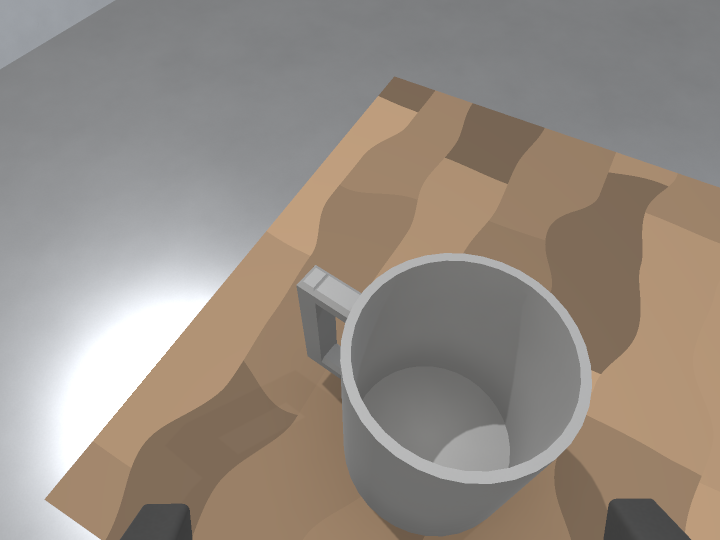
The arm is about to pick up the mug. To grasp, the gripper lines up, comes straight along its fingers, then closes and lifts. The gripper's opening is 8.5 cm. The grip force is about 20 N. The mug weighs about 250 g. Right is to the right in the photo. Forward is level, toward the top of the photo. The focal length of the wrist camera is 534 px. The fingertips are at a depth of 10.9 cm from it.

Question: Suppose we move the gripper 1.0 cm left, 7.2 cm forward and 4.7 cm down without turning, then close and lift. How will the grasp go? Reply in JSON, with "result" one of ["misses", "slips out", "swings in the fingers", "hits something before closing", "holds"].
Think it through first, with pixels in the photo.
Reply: Open fingertips: (233, 325) and (474, 324)
Their height above the table: 9.2 cm
Way in: clear.
The fingers overlap it by 1.6 cm from their tips.
Width at the pads: 0.7 cm
Once gripped, the pads press on it about 5° from head-on.
Weight: about 250 g
Center of mass: (428, 403)
The pads can hold that.
Answer: {"result": "holds"}
